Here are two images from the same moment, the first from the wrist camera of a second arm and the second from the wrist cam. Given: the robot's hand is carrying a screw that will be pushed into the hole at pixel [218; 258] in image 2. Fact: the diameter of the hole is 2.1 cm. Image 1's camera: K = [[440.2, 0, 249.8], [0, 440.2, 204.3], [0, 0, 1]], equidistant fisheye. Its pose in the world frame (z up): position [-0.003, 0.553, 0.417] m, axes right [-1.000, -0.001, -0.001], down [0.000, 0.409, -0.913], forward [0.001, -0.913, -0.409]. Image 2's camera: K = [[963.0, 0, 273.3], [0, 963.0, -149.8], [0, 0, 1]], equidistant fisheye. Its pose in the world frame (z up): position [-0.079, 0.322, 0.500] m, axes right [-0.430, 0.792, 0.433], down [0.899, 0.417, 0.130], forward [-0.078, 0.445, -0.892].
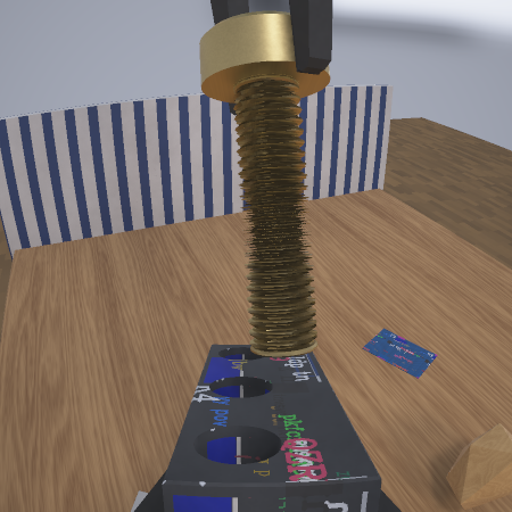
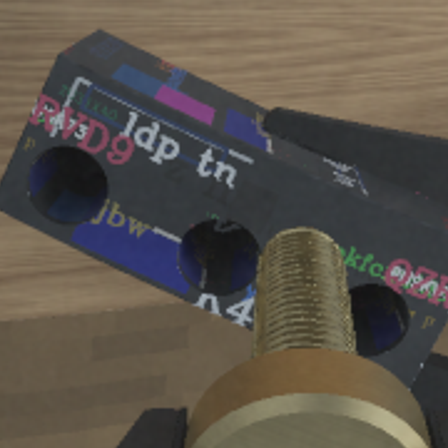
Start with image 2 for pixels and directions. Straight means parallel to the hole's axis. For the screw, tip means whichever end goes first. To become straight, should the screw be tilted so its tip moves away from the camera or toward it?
It should be tilted so its tip moves away from the camera.

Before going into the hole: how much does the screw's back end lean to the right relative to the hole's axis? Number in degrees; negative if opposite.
-1

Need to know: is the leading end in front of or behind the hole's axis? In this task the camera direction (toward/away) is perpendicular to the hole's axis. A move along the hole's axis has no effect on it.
in front

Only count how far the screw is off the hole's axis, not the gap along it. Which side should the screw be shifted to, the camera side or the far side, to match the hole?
The far side, 5.0 mm.

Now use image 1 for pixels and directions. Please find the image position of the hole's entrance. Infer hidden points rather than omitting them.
(241, 386)

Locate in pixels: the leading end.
(284, 348)

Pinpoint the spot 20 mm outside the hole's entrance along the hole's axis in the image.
(241, 328)

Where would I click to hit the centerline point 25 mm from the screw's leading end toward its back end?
(278, 262)

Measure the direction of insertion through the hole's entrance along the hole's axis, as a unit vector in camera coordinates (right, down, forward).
[0.00, 1.00, -0.07]

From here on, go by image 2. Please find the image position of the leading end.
(301, 264)

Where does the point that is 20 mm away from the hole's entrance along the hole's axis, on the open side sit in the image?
(215, 286)

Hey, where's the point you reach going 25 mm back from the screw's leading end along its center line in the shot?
(302, 310)

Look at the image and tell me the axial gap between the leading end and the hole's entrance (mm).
17.2

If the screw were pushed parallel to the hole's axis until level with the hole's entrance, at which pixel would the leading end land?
(298, 240)

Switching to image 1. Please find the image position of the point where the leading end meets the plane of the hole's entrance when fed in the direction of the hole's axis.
(283, 403)

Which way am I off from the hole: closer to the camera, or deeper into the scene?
Closer to the camera.

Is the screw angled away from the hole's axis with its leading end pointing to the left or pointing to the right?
right

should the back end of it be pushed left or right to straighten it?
right
